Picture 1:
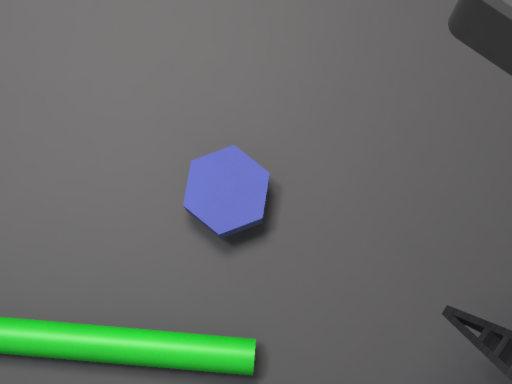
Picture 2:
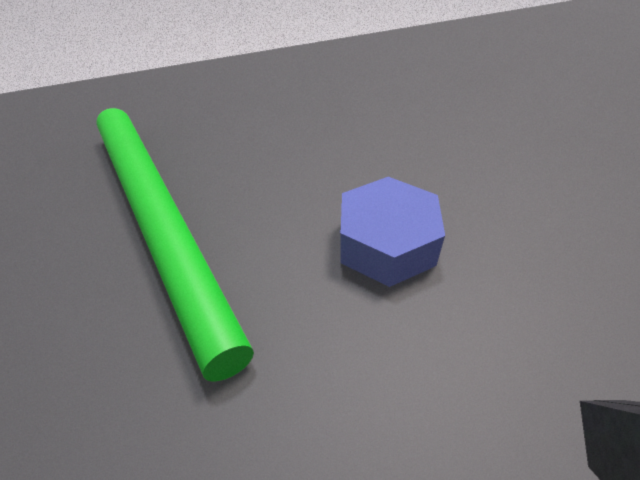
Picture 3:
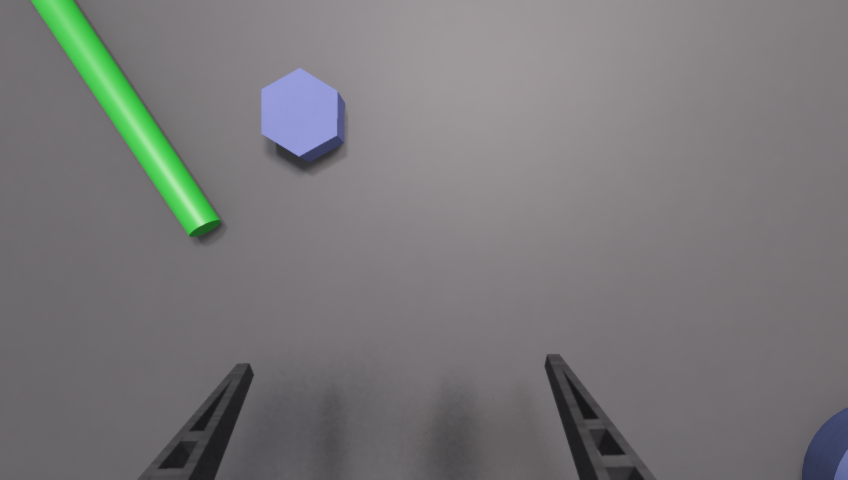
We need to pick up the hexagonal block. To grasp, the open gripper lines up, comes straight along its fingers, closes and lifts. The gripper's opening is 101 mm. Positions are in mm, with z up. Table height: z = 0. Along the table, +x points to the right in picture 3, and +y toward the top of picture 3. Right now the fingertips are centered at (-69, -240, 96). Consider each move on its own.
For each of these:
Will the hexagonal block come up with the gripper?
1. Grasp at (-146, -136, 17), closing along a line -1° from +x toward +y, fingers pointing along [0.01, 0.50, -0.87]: Yes
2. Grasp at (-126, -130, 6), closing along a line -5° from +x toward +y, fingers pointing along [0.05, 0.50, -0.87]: Yes
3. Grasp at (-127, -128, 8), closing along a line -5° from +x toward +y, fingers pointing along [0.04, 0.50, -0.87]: Yes
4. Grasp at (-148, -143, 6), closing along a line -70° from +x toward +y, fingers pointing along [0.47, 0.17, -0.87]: No
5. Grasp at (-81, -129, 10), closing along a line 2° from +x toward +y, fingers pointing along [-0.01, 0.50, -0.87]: No
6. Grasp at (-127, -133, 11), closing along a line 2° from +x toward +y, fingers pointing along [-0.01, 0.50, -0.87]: Yes
